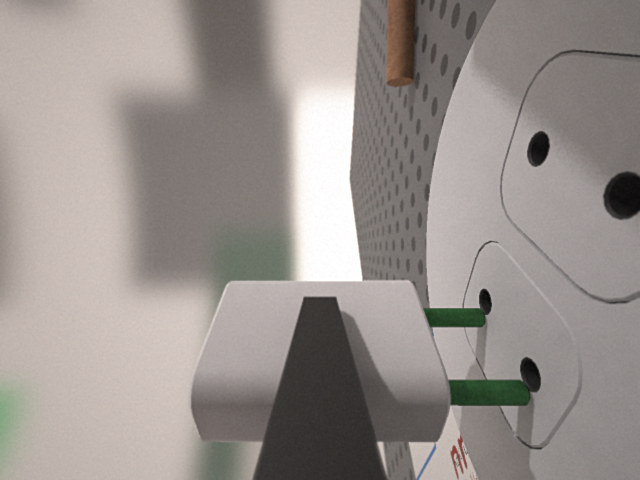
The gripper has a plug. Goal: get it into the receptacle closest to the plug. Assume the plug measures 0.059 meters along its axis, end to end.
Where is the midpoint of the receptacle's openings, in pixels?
(504,333)

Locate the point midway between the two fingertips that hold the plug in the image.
(320,337)

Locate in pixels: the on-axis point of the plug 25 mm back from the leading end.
(379,350)

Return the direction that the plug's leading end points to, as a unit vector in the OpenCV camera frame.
[1.00, 0.00, -0.01]

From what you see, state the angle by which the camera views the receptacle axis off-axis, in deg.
62°

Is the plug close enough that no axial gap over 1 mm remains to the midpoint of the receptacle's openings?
Yes

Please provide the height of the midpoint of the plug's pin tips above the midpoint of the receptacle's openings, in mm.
0.3 mm

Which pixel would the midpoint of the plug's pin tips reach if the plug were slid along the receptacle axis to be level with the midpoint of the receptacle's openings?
(502,350)

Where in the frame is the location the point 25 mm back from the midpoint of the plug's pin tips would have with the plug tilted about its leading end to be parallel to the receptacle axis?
(379,351)

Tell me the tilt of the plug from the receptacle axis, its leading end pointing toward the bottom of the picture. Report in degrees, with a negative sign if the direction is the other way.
0

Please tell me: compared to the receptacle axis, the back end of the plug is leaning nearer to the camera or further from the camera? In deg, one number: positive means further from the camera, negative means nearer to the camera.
1

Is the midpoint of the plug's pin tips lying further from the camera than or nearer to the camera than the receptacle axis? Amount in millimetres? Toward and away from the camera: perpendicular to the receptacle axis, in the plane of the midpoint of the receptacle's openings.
Further, 2.0 mm

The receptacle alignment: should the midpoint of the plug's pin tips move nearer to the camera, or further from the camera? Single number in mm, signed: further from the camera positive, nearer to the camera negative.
-2.0

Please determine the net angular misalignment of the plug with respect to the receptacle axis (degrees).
1°
